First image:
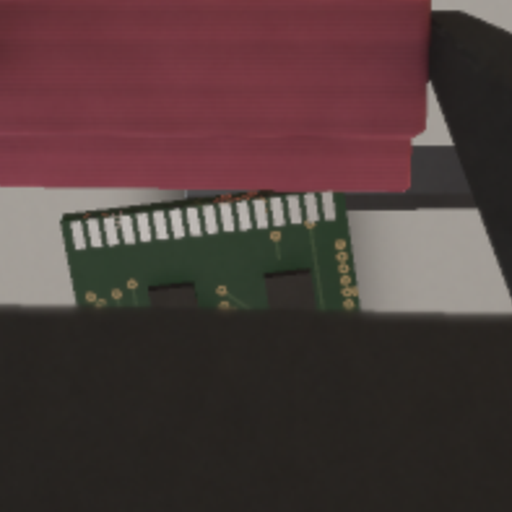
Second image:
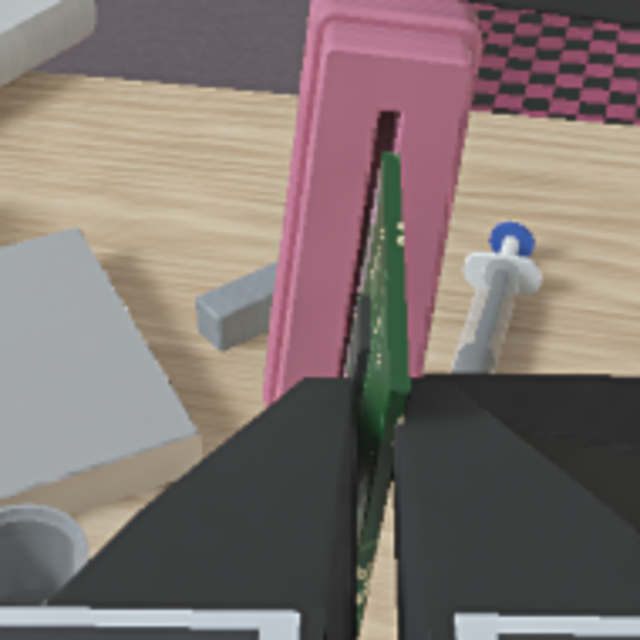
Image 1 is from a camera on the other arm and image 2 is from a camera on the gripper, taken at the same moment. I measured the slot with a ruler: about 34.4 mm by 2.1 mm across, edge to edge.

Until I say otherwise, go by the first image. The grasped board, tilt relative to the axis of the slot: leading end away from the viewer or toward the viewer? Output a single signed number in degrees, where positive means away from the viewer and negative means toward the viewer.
1
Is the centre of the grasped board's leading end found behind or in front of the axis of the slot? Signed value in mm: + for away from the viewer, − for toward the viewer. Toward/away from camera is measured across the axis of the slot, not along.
0.0
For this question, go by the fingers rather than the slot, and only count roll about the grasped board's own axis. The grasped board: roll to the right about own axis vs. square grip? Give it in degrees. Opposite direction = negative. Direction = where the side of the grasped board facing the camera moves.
9
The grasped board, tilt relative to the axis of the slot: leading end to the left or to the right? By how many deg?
8° left
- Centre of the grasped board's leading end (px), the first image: (199, 200)
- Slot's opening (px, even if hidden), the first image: (199, 158)
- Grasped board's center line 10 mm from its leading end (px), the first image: (212, 275)
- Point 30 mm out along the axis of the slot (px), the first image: (201, 378)
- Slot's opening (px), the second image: (366, 266)
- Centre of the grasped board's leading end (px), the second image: (366, 293)
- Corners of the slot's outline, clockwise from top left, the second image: (379, 111), (400, 114), (353, 407), (334, 404)
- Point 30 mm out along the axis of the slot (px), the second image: (367, 442)
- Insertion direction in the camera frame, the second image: [0.08, -0.41, 0.91]
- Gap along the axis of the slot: 5.5 mm
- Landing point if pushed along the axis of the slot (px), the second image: (366, 266)
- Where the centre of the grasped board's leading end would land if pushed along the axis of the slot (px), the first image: (199, 158)
